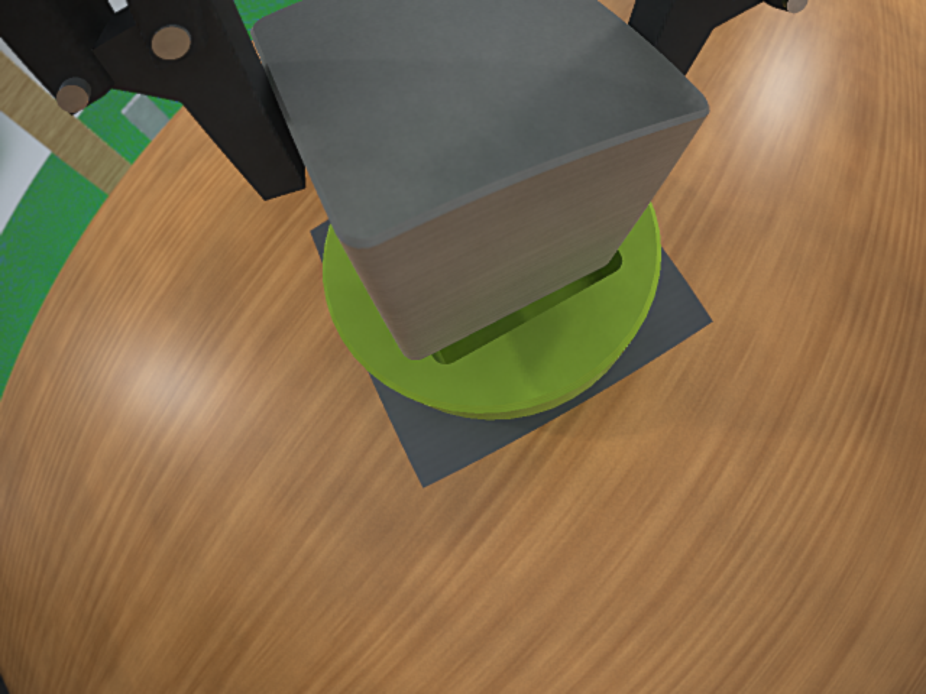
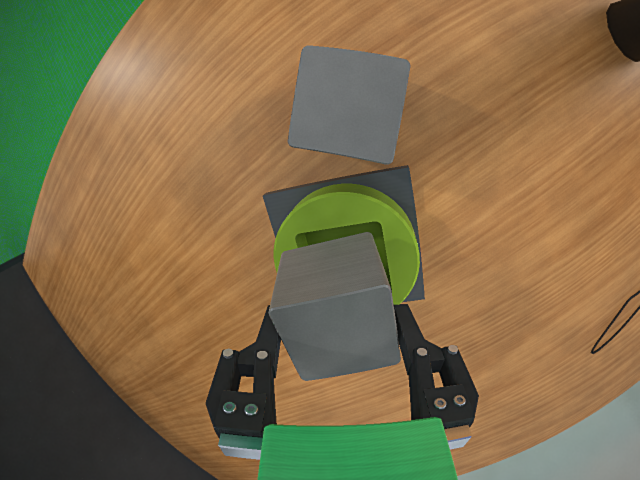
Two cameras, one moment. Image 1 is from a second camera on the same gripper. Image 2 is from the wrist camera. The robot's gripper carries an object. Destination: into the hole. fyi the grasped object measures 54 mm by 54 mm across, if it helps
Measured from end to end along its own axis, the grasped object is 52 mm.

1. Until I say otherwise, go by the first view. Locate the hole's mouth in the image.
[484, 232]
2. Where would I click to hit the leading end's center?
[461, 216]
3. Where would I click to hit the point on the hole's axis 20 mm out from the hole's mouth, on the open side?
[472, 190]
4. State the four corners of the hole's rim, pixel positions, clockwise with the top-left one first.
[360, 211], [519, 127], [628, 264], [439, 370]
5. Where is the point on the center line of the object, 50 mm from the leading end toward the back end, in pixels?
[461, 44]
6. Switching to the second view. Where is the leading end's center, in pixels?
[335, 279]
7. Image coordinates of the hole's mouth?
[345, 266]
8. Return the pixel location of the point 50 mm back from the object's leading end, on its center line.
[340, 338]
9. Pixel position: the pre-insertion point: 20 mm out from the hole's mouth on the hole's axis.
[341, 283]
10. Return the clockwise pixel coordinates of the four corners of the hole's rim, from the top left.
[293, 234], [380, 220], [392, 296], [314, 304]
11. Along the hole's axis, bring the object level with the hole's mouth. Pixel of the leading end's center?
[338, 268]
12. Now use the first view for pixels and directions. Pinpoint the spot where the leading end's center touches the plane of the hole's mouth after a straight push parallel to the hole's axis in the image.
[471, 242]
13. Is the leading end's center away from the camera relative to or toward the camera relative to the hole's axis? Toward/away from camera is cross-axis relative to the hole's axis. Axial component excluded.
toward
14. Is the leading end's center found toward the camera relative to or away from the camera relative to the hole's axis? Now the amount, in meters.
toward, 0.0017 m
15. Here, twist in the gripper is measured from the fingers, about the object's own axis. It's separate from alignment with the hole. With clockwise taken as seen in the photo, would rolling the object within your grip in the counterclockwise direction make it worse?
Yes
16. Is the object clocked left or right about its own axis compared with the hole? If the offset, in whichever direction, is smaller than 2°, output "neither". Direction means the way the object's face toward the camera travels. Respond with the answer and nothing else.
neither
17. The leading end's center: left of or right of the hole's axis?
left
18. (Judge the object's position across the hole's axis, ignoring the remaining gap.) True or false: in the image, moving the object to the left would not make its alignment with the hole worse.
False
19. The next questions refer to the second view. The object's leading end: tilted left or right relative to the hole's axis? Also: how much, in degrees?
left, 10°
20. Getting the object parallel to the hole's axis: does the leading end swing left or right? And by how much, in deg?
right, 10°
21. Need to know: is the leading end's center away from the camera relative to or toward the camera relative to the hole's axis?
away
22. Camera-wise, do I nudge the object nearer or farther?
nearer
